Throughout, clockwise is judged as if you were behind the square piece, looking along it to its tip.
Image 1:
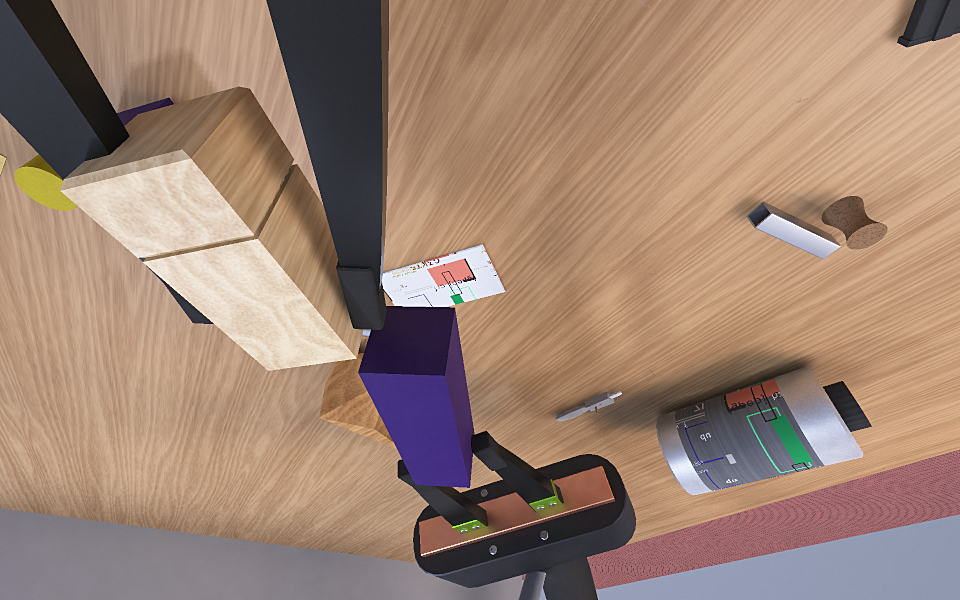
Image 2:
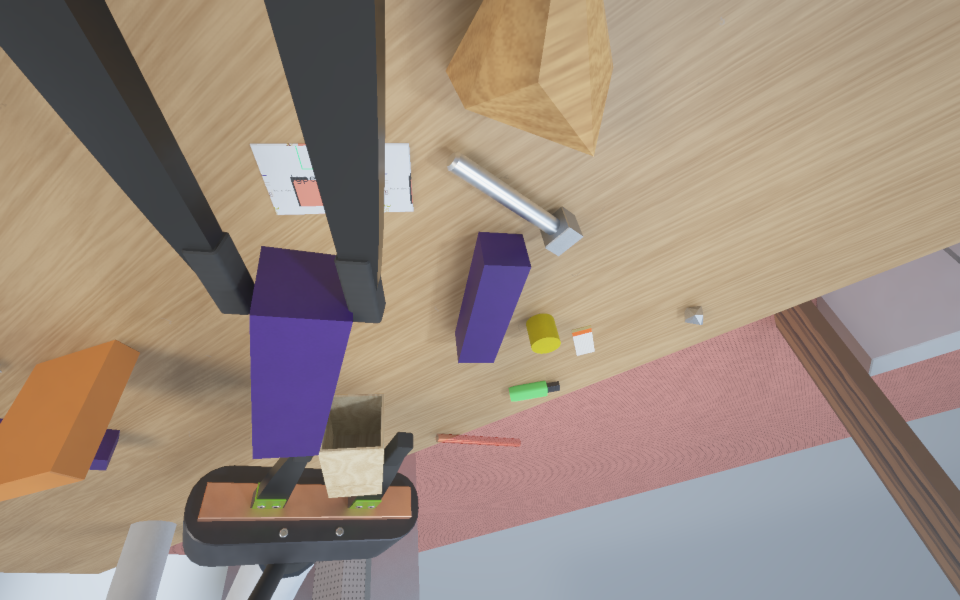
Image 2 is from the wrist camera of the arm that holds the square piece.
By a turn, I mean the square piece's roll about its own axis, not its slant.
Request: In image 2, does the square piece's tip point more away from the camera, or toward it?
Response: Away

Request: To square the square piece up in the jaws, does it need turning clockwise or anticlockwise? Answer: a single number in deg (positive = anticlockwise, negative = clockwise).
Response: -14

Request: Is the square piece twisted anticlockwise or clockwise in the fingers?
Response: Anticlockwise
